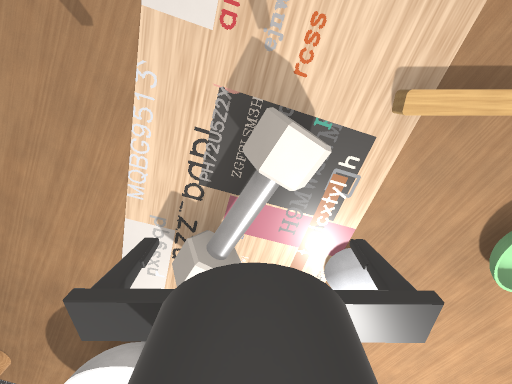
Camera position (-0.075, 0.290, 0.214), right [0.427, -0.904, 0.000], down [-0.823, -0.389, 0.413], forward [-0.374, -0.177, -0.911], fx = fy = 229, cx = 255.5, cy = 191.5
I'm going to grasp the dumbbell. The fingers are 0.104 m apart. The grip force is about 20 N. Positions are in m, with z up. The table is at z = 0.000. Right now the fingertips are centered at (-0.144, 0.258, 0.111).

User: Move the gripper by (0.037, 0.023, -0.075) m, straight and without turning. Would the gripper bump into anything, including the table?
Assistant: Yes

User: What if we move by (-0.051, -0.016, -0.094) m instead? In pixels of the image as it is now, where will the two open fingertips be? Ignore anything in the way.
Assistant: (196, 227) and (299, 228)

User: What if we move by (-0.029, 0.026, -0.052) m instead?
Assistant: (142, 216) and (276, 217)
